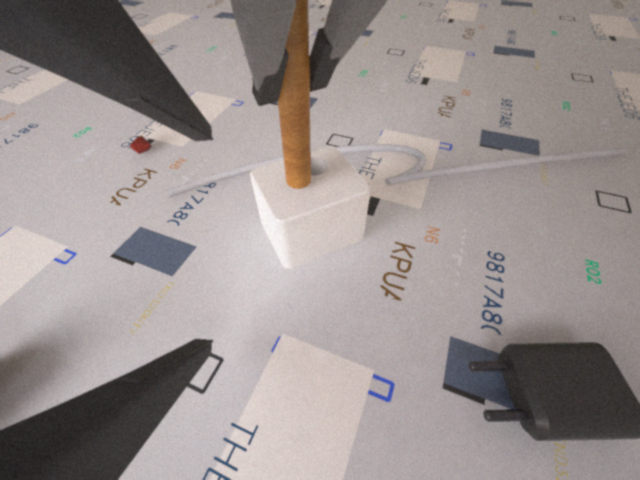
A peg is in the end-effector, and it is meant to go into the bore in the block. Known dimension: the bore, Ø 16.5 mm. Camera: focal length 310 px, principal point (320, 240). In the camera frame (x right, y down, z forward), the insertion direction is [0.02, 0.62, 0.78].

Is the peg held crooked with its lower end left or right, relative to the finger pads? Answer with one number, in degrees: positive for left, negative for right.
0
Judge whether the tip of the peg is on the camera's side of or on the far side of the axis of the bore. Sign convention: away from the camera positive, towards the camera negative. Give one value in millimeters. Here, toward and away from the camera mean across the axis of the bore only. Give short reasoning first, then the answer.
Lower end at (298, 179), bore at (314, 165)
Gap along the axis ≈ 1.9 mm
Pushed straight in, it lands at (298, 182)
Its miss has a component of 16.0 px towards the camera
Scale that way ≈ 1.18 px/mm
Offset = 16.0 / 1.18 = 13.6 mm
=> -13.6
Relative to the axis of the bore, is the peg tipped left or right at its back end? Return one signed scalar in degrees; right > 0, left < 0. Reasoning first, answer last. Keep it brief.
Lower end at (298, 179)
50 mm back along its center line: (292, 86)
If it were straight, that would be at (289, 83)
The difference has a component of 2.9 px right
At about 2.51 px/mm, that's 2.9 / 2.51 = 1.2 mm
Its back end leans asin(1.2 / 50) = 1° that way, so its lower end points left
=> +1
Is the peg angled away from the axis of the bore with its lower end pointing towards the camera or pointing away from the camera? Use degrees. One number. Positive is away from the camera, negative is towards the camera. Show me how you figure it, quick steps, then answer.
If it were straight, the peg would be seen about 50° from end-on
It's seen about 47° from end-on
Its back end leans 50 - 47 = 3° towards the camera, so its lower end points away from the camera
=> +3
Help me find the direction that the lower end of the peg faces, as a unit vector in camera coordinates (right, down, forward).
[-0.01, 0.59, 0.81]
